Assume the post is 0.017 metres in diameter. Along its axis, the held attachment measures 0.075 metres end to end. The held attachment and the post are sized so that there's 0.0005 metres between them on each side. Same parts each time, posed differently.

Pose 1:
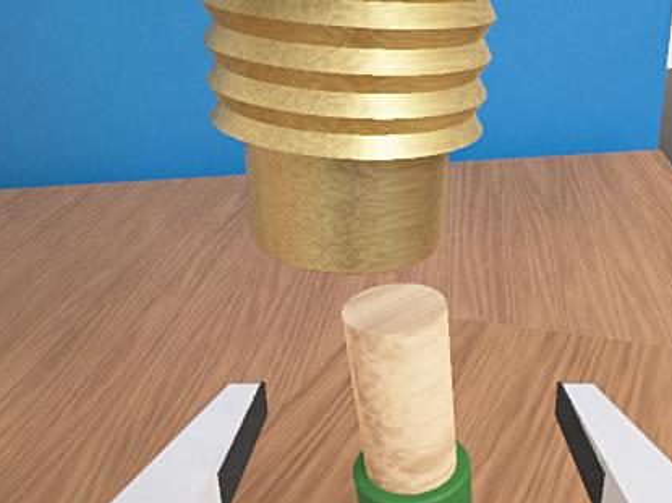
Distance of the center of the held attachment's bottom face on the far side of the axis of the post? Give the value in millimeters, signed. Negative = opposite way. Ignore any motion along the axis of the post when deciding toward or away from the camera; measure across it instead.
-1.7
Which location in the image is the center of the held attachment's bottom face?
x=346, y=234
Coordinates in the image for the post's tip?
x=394, y=307

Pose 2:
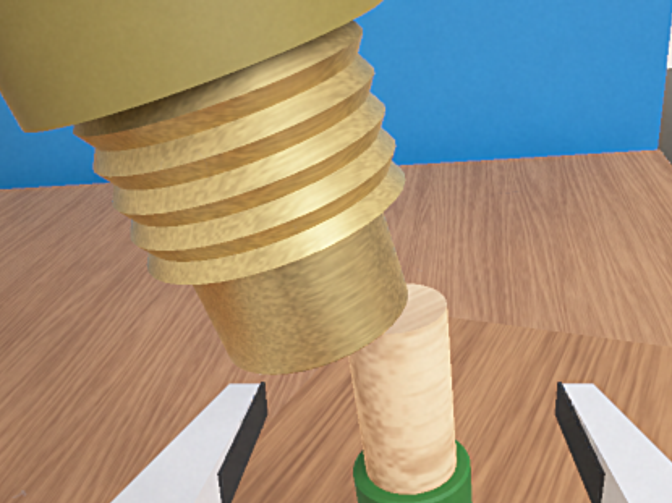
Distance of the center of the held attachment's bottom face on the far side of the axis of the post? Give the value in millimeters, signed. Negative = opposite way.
-8.4
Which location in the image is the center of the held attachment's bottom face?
x=318, y=319
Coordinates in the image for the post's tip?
x=394, y=307

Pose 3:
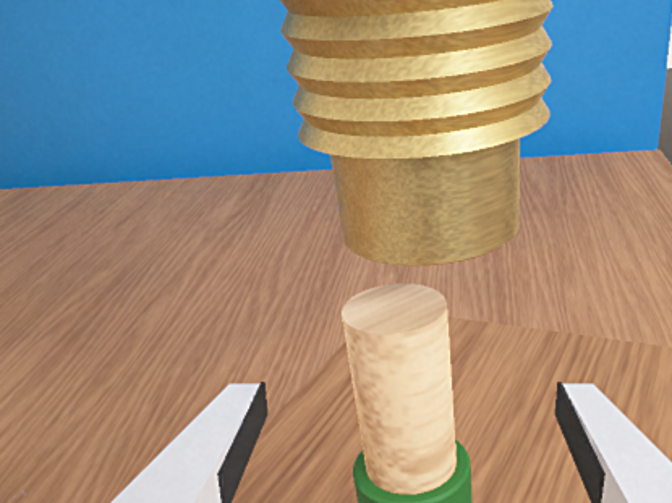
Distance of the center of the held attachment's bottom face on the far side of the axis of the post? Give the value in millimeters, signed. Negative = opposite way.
4.5
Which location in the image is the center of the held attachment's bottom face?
x=430, y=228
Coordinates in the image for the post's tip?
x=394, y=307

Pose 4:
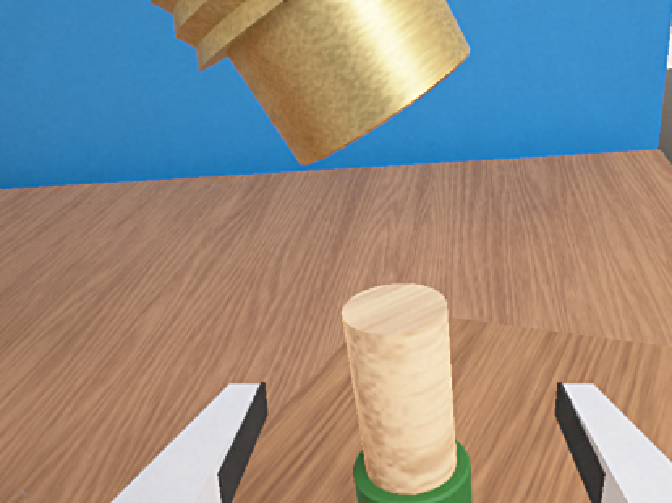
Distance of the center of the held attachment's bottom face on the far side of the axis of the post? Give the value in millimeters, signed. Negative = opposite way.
1.3
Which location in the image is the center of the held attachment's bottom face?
x=383, y=108
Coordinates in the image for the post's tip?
x=394, y=307

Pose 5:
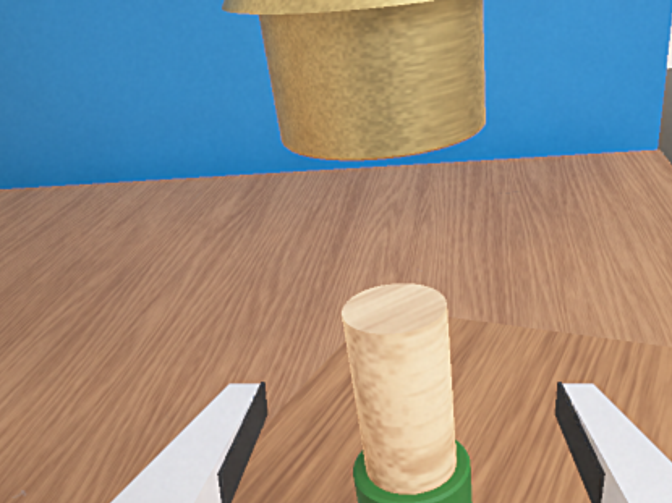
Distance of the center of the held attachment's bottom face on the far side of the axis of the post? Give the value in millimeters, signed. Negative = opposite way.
-1.8
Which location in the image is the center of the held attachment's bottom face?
x=383, y=129
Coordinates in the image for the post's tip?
x=394, y=307

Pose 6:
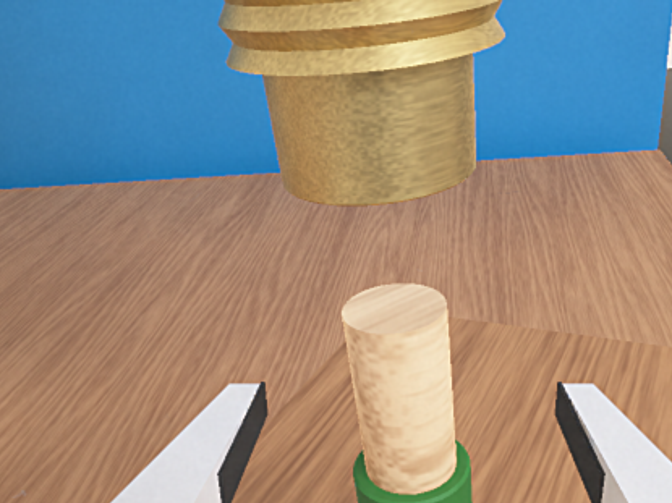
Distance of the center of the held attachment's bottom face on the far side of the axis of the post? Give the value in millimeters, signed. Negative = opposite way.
0.0
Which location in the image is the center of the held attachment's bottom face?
x=379, y=171
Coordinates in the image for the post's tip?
x=394, y=307

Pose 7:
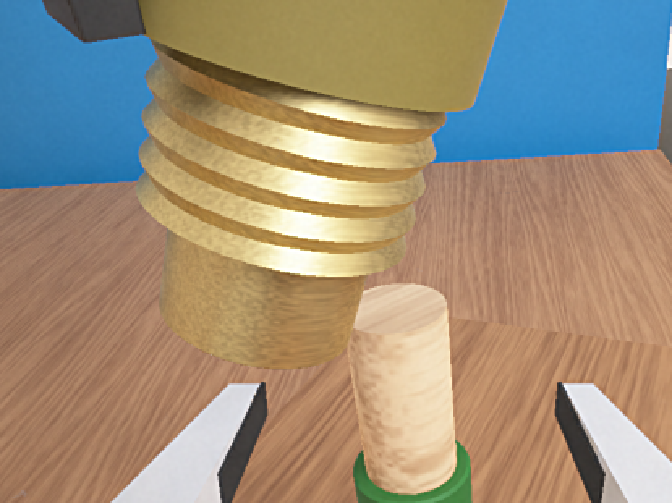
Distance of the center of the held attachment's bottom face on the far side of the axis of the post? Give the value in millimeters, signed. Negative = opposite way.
-5.9
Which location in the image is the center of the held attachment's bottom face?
x=257, y=316
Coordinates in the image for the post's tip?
x=394, y=307

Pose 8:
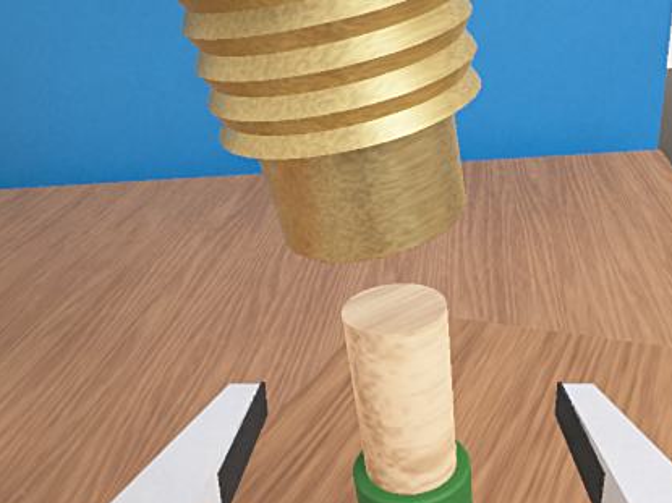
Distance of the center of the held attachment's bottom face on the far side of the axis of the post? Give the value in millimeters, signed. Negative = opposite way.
1.1
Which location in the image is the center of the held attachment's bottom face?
x=374, y=217
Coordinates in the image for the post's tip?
x=394, y=307
